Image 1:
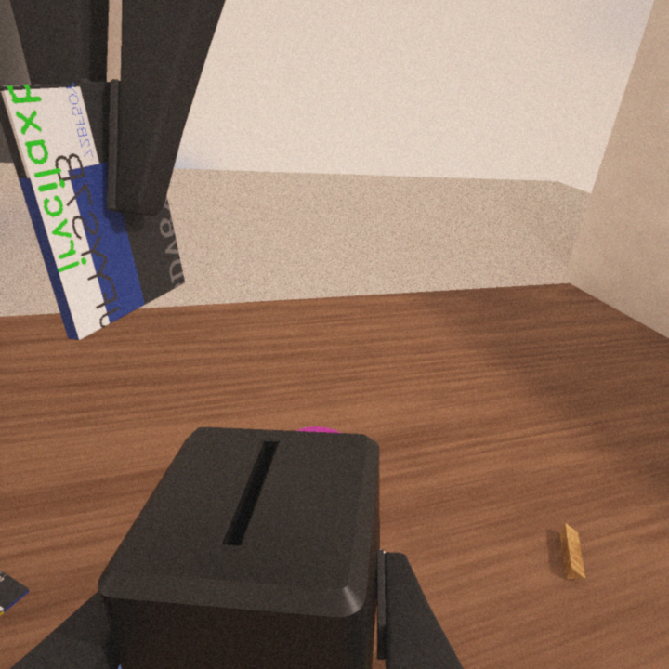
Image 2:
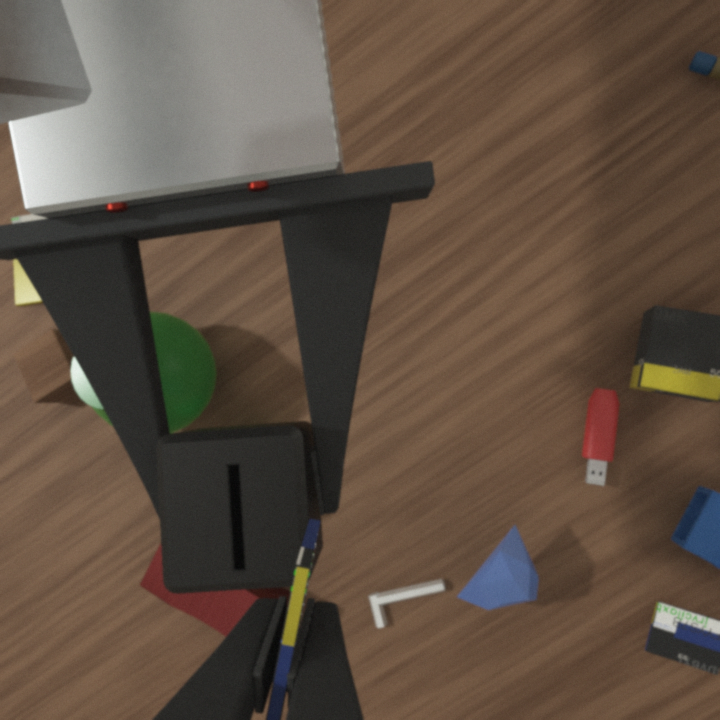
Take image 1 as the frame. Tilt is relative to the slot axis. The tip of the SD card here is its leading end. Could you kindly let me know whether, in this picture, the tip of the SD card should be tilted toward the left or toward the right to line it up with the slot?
The tip should be tilted toward the left.

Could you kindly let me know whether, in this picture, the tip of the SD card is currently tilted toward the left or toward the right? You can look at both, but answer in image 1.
The tip is tilted toward the right.

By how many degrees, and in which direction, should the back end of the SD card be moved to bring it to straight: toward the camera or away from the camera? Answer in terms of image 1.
2°, toward the camera

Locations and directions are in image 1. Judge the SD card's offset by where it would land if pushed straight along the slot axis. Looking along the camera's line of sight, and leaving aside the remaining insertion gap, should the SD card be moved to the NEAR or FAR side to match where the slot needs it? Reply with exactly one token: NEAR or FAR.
NEAR

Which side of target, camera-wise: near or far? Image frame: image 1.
Far.

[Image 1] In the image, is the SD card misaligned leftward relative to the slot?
Yes

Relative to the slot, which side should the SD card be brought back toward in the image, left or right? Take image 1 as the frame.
Right
